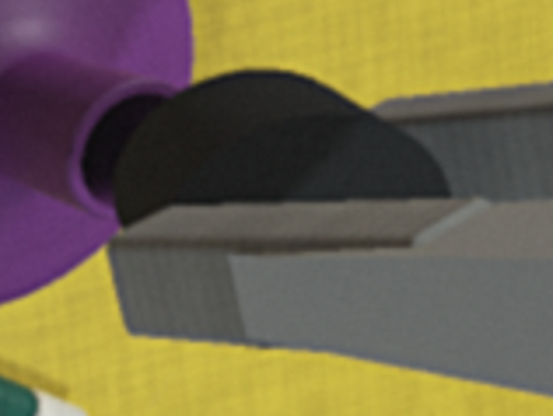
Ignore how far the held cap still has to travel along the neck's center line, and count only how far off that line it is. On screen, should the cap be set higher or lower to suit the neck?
lower
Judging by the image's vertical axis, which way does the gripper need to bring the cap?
Down
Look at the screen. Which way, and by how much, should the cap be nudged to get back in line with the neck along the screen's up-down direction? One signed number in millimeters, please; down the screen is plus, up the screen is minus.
+0.7 mm
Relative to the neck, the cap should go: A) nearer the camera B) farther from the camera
A
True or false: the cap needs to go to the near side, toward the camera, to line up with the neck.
True
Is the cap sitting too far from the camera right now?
Yes
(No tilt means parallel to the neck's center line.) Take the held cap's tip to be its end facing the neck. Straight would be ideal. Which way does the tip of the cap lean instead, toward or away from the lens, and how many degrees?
Away from the lens, 19°
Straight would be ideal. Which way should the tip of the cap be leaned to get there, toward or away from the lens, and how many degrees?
Toward the lens, 19°
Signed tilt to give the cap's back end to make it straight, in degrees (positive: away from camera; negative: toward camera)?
+19°
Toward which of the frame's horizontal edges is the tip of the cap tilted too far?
Toward the top edge
